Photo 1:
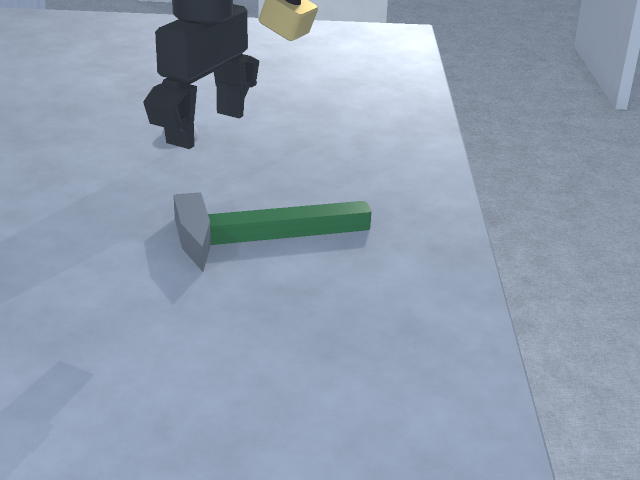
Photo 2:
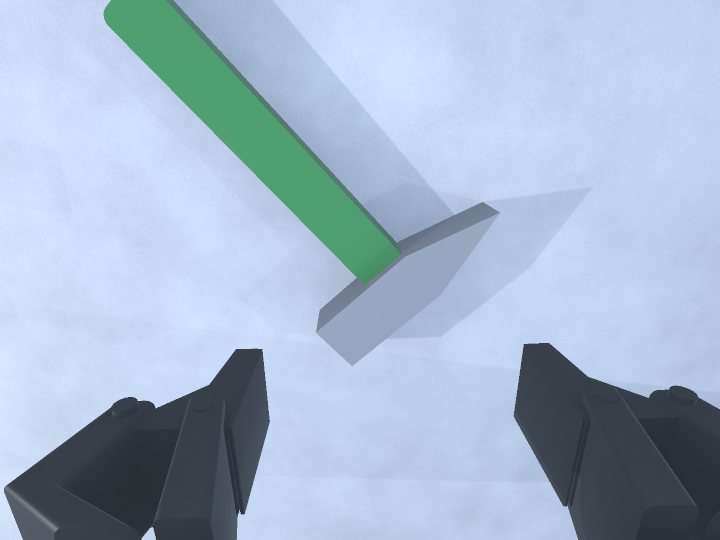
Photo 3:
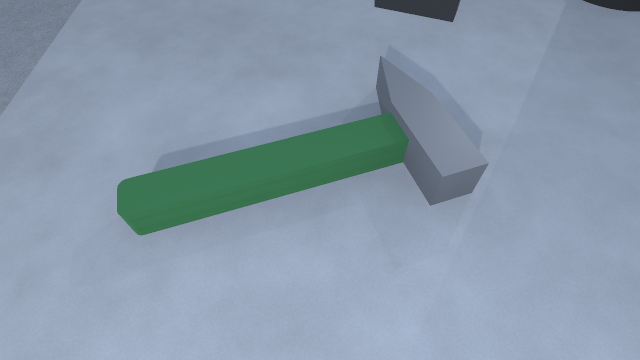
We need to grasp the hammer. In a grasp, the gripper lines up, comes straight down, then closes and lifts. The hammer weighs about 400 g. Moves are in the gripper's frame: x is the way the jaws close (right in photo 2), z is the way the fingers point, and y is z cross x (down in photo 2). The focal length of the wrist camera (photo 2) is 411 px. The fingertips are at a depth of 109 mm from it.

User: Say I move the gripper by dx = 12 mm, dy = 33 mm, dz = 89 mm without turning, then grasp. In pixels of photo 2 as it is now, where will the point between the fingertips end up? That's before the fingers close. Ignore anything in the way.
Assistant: (398, 332)

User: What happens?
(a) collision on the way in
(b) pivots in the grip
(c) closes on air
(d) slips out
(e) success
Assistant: a

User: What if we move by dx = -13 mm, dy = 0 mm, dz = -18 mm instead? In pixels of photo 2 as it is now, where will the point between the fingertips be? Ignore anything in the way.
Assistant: (342, 434)

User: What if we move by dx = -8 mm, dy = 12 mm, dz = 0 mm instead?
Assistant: (361, 419)

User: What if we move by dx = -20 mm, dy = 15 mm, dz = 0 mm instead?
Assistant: (319, 432)

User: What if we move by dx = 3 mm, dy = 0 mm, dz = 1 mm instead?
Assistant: (404, 381)
